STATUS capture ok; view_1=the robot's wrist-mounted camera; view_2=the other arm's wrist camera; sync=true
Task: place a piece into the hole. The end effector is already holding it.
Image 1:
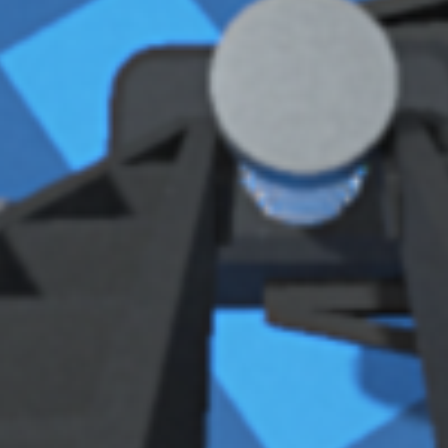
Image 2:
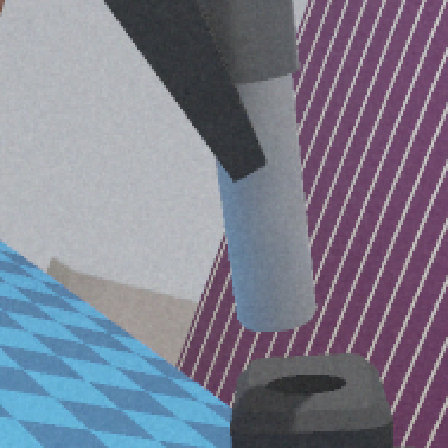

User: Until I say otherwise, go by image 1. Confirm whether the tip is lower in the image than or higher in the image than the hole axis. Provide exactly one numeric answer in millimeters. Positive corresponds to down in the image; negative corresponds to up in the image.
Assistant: 3.6
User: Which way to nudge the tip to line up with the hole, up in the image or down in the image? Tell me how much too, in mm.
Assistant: Up, 3.6 mm
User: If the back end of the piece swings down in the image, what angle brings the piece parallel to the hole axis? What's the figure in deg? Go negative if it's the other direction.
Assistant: -4
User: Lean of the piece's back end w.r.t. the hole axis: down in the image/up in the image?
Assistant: Down
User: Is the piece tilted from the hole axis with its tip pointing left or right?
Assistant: Left
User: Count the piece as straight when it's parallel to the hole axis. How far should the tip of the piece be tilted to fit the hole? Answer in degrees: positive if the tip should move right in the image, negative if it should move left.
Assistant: +10°
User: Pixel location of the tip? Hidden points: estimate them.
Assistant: (303, 164)
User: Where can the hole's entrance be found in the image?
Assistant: (304, 148)
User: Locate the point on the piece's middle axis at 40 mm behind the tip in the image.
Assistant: (303, 85)
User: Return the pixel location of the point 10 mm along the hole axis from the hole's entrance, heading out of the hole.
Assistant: (286, 125)
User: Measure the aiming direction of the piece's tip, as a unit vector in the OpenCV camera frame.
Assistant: [0.04, 0.22, 0.98]
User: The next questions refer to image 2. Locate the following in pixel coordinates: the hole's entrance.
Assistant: (306, 384)
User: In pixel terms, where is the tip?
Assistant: (277, 318)
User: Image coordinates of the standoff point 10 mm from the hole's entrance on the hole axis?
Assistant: (302, 314)
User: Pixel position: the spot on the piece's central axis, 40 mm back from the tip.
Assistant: (239, 10)
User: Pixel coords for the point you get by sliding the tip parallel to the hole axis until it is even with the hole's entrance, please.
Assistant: (281, 388)
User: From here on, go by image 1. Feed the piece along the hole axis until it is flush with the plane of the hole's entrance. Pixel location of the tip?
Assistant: (320, 185)
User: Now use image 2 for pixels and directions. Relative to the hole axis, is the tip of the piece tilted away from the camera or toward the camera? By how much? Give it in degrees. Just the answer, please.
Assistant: Away, 10°
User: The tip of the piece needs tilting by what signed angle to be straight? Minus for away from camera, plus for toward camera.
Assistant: +10°
